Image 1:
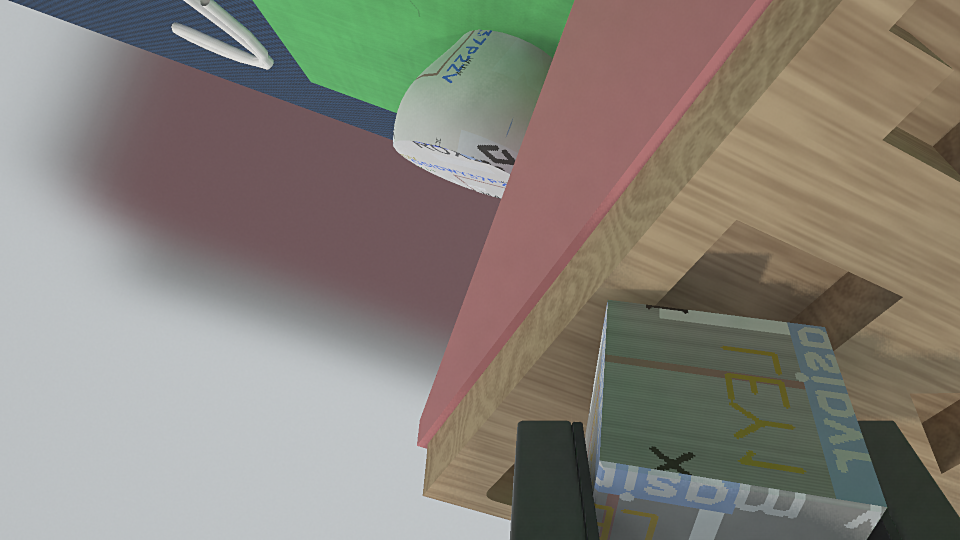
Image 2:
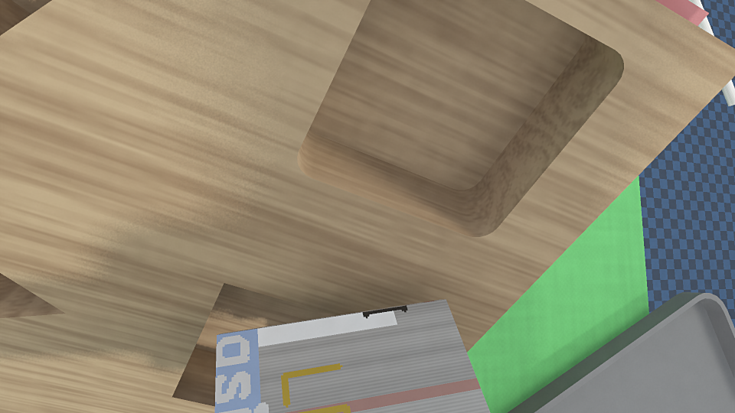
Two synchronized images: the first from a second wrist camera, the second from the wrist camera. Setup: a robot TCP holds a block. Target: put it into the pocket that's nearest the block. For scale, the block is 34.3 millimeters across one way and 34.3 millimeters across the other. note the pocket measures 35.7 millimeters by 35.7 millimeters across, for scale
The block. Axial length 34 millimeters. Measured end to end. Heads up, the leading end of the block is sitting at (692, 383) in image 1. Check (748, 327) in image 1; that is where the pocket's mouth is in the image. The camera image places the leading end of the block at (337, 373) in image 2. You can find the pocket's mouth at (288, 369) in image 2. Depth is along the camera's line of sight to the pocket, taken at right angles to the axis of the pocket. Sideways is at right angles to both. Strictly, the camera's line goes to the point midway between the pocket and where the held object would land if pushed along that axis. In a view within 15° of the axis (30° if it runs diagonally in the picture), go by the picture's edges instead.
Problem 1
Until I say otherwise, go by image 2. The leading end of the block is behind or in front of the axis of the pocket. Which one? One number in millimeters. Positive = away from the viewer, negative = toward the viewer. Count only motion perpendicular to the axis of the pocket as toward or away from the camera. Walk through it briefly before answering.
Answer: Image 2: leading end at (337, 373), pocket at (288, 369)
Image 1: leading end at (692, 383), pocket at (748, 327)
Let g be the gap along the axis, d the offset away from image 2's camera, and s the offset to the right in image 2
s ≈ 8.9 mm
In image 2 it looks 0.2 mm out along the axis: 0.83 g + 0.56 d - 0.03 s = 0.2
In image 1 it looks 6.6 mm out along the axis: 0.76 g - 0.54 d - 0.36 s = 6.6
Solving: g = 6.6 mm, d = -8.9 mm
=> -8.9
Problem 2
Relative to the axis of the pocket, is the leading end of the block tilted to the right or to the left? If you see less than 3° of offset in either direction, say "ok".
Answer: Left
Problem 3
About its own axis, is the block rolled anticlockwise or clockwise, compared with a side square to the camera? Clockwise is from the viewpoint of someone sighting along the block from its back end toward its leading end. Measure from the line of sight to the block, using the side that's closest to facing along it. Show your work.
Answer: Across its leading end, its midline runs from (238, 390) to (430, 357)
Square to the camera, that would run from (240, 393) to (431, 354)
So it's rolled about 4° clockwise
=> Clockwise
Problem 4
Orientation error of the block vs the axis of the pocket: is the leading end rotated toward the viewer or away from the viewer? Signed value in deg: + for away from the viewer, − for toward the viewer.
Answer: -4
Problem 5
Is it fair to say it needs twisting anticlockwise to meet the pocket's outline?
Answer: No
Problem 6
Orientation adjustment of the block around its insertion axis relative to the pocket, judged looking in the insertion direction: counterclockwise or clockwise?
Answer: clockwise
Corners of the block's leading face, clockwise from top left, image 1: (610, 300), (819, 327), (764, 457), (588, 429)
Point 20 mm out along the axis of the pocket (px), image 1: (784, 420)
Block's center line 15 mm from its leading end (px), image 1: (698, 451)
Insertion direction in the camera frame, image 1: [0.03, -0.65, 0.76]
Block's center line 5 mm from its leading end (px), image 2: (342, 401)
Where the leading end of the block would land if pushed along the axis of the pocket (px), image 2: (337, 341)
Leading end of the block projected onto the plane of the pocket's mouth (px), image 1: (684, 355)
